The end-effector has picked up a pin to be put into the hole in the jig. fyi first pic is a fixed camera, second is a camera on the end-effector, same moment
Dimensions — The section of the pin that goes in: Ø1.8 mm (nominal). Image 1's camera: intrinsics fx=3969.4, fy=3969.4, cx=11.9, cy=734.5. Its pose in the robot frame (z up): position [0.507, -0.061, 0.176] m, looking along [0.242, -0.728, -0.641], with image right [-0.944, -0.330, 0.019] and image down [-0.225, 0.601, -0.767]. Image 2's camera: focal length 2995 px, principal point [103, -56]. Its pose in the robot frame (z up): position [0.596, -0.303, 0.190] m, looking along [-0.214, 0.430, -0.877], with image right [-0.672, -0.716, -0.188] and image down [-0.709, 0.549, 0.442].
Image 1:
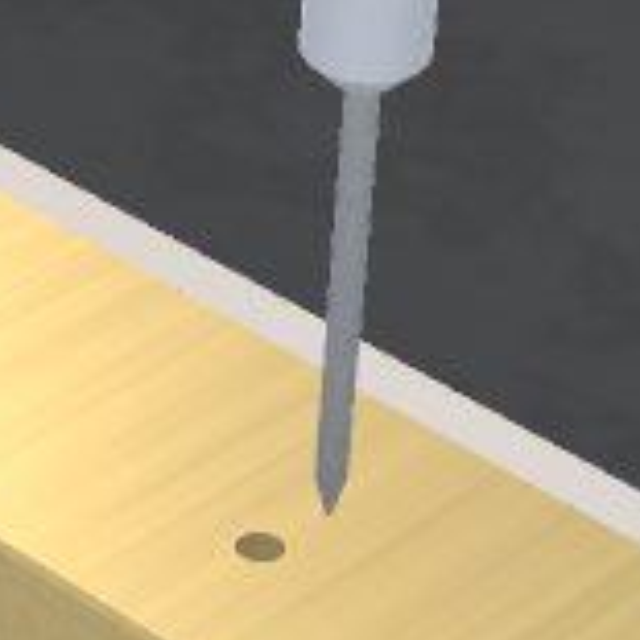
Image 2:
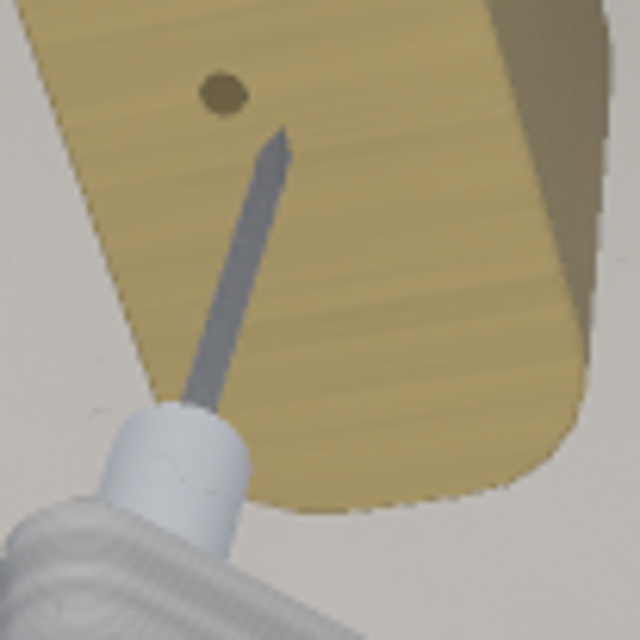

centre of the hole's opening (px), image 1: [260, 547]
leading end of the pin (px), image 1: [328, 515]
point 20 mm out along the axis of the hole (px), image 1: [282, 239]
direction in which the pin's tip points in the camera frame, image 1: [-0.01, 0.74, 0.67]
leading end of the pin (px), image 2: [283, 130]
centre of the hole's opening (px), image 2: [223, 94]
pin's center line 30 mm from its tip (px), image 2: [181, 461]
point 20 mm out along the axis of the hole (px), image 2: [163, 288]
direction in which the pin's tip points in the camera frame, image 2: [0.21, -0.47, 0.86]
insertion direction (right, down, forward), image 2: [0.19, -0.44, 0.88]
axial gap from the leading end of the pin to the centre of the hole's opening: 1.6 mm
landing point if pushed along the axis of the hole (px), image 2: [287, 115]
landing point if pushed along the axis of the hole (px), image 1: [326, 539]

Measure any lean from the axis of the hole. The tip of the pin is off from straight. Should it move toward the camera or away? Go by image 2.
away

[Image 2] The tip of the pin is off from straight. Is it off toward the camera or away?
toward

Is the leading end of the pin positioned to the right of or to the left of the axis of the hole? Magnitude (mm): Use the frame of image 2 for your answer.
right, 3.8 mm

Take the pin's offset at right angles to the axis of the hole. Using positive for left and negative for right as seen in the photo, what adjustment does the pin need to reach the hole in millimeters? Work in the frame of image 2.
+3.8 mm
